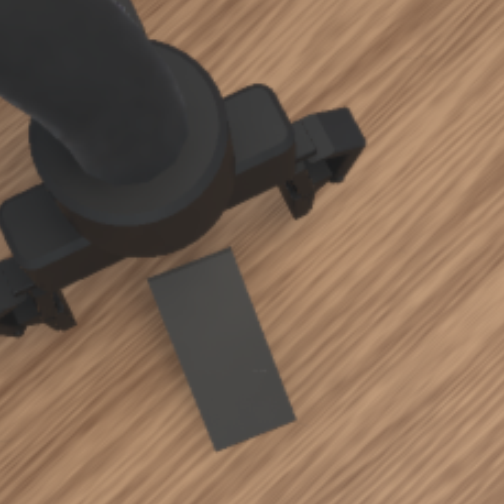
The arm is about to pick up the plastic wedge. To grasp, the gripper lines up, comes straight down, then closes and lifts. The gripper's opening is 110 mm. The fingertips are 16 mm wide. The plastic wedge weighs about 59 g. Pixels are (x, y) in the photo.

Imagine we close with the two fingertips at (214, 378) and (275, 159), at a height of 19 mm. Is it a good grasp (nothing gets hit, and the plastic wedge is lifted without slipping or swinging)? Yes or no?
No
